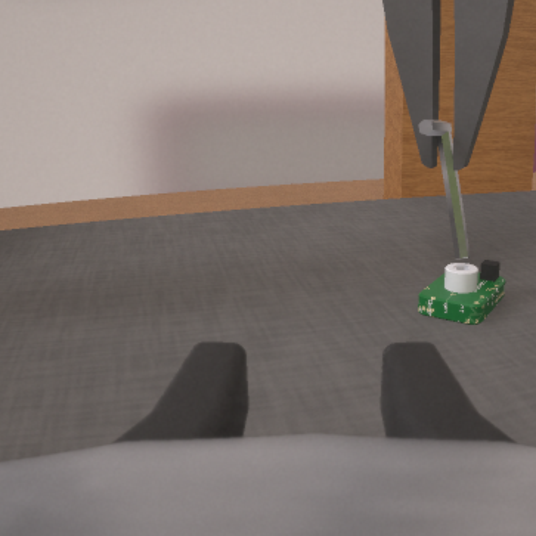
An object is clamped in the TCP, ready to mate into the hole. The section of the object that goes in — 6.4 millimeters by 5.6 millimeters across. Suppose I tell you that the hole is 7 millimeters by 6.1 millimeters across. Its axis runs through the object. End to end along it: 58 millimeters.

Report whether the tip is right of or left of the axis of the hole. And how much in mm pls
right, 0.1 mm

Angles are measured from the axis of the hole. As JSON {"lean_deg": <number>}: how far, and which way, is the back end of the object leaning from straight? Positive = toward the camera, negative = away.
{"lean_deg": -9.6}

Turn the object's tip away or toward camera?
away

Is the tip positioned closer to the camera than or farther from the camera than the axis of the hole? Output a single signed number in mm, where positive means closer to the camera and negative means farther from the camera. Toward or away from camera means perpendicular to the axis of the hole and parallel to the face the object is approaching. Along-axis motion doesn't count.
0.6

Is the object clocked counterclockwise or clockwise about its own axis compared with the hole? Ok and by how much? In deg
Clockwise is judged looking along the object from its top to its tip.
Hard to tell from this view: probably between 16.0 degrees clockwise and 29.0 degrees counterclockwise. I'd look again from closer, or from another side.

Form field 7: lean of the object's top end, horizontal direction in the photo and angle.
Left, 11.5°

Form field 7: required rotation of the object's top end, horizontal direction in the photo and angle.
Right, 11.5°

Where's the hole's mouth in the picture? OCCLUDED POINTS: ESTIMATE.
(461, 267)

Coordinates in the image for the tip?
(462, 258)

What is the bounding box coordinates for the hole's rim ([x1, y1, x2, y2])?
[454, 265, 469, 270]

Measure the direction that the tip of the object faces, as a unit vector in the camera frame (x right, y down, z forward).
[0.16, 0.98, 0.09]

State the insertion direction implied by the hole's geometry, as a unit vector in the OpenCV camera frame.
[0.01, 0.95, 0.30]

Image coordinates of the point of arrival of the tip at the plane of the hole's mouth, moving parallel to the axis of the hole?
(462, 268)

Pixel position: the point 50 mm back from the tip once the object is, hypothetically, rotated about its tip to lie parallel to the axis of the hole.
(468, 137)
